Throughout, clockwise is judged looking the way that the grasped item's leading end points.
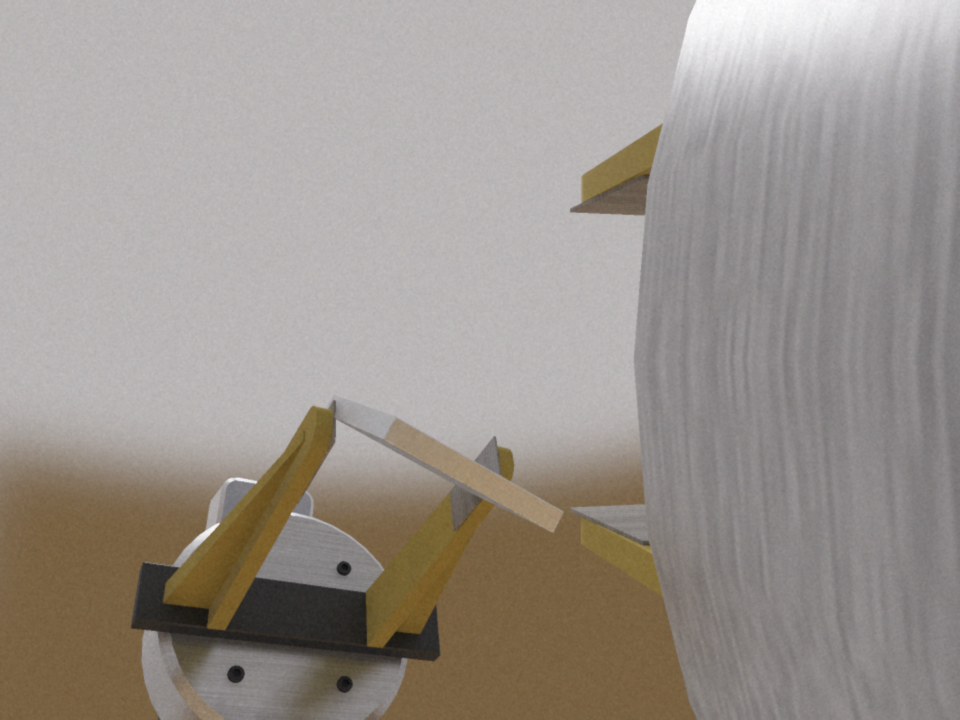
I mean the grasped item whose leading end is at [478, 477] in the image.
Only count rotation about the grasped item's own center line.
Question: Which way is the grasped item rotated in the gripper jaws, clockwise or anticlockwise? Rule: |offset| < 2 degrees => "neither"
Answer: Anticlockwise
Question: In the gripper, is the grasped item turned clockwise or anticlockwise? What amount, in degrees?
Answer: Anticlockwise, 16 degrees
